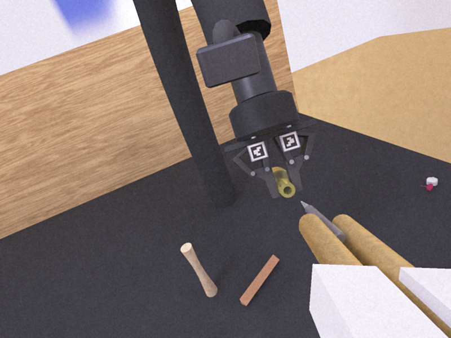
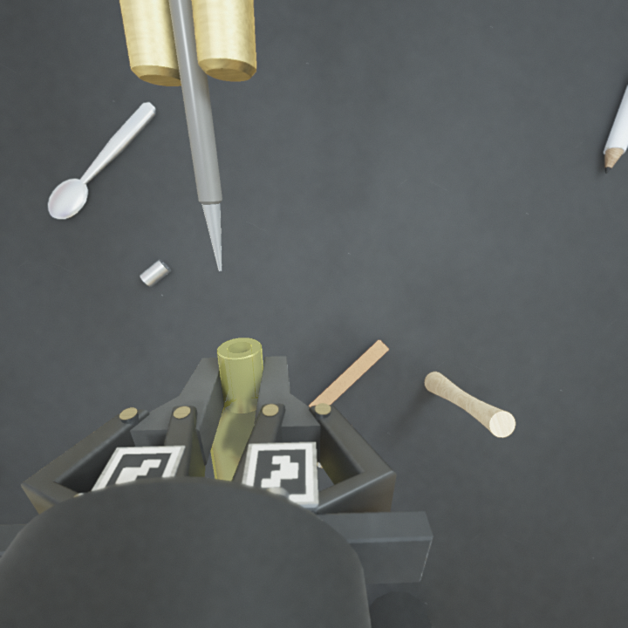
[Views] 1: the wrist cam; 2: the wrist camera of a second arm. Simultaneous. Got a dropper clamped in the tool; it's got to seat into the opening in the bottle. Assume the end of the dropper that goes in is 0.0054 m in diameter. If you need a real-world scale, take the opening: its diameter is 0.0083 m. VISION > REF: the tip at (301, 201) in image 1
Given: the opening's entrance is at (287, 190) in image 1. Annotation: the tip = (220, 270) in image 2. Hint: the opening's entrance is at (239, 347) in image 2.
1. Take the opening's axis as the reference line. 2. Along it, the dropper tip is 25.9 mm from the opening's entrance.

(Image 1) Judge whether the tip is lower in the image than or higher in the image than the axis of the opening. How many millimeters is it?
lower, 3.6 mm

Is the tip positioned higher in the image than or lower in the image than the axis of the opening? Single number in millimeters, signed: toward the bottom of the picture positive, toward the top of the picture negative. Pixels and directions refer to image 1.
3.6

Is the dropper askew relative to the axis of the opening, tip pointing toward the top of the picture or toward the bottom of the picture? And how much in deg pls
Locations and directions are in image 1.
down, 1°
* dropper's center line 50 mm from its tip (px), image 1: (322, 221)
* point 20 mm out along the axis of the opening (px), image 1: (292, 195)
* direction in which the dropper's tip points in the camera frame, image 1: [0.03, -0.12, 0.99]
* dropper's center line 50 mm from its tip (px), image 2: (196, 93)
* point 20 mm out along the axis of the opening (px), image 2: (233, 292)
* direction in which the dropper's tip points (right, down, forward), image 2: [0.02, 0.92, 0.40]
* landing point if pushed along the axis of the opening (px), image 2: (228, 340)
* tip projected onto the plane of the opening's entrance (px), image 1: (294, 194)
